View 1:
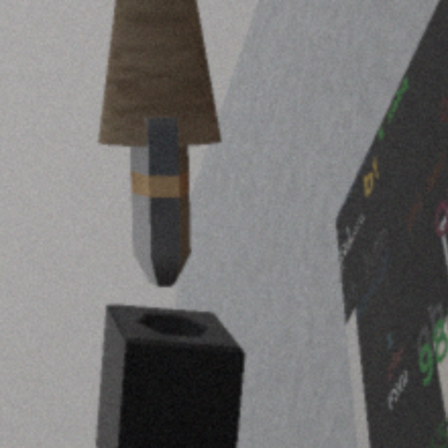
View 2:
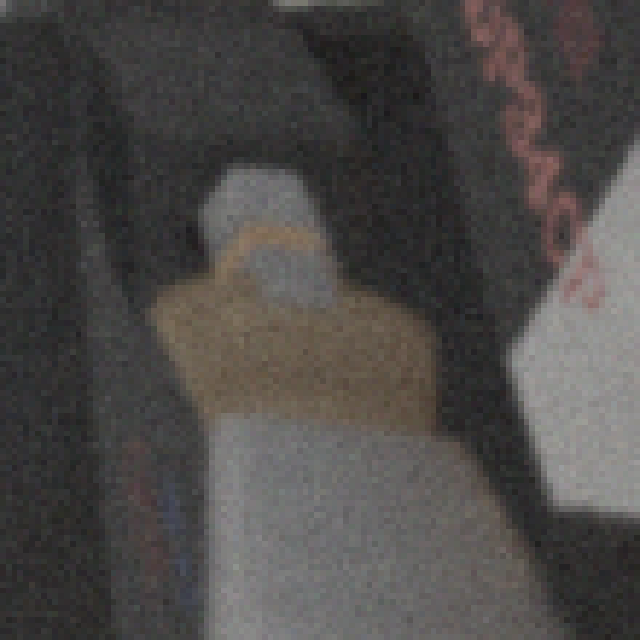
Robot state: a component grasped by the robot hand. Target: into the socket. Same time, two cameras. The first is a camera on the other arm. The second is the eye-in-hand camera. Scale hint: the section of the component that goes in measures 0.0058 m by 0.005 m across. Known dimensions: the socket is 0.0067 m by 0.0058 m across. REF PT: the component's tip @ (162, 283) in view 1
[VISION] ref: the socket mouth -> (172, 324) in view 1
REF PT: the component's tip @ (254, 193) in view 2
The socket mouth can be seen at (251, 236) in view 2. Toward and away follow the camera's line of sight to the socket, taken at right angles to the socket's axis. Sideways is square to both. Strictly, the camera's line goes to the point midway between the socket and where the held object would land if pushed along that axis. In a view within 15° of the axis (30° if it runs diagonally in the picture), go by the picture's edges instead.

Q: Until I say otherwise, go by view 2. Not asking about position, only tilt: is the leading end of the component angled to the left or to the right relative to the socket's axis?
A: right

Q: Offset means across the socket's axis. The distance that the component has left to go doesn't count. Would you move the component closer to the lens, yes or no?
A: No

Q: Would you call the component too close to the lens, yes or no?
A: Yes

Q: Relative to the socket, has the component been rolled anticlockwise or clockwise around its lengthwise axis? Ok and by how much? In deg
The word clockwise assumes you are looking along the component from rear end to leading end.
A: clockwise, 4 degrees
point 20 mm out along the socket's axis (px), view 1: (188, 131)
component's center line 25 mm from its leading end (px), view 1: (156, 47)
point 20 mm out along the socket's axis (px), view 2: (346, 426)
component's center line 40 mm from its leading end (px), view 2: (373, 624)
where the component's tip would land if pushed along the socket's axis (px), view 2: (241, 168)
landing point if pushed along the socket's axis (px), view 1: (160, 311)
